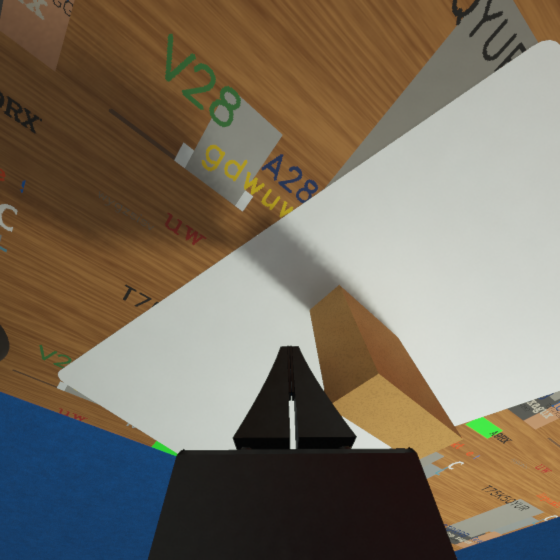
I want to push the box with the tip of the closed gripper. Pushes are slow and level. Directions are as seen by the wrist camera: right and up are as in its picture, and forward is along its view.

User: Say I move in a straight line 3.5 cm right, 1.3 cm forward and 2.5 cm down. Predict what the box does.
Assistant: It slides, and turns counterclockwise by about 20° (seen from above).

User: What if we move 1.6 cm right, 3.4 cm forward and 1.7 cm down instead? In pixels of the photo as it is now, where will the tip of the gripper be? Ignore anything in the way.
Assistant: (310, 359)

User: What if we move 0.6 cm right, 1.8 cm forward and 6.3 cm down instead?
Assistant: (297, 439)

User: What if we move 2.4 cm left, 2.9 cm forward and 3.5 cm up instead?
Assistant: (253, 287)

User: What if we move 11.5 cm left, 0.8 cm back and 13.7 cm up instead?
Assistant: (78, 100)

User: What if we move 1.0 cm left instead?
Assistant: (272, 349)

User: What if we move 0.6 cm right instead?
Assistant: (299, 349)

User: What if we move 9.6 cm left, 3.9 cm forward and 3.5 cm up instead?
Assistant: (155, 286)

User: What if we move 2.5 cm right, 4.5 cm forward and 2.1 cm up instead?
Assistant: (319, 304)
